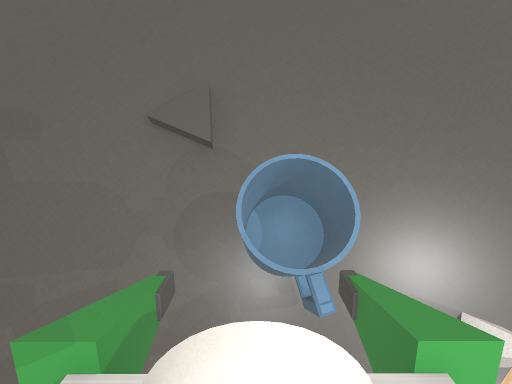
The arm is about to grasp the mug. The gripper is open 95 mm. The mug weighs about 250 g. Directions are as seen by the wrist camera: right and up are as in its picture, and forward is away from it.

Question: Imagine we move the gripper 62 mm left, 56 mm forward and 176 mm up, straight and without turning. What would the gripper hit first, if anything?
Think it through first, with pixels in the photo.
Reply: Path of the gripper's tip: [256, 281] to [177, 33]
Height above the table: 111 mm to 111 mm
Nothing is in the way.
Answer: Nothing

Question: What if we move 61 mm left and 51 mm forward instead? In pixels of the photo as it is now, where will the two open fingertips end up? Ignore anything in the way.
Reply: [115, 260] and [239, 259]

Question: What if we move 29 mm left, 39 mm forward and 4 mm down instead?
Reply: [150, 269] and [281, 269]

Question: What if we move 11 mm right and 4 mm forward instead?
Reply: [195, 279] and [355, 279]

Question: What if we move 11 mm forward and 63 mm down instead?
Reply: [179, 378] and [333, 378]
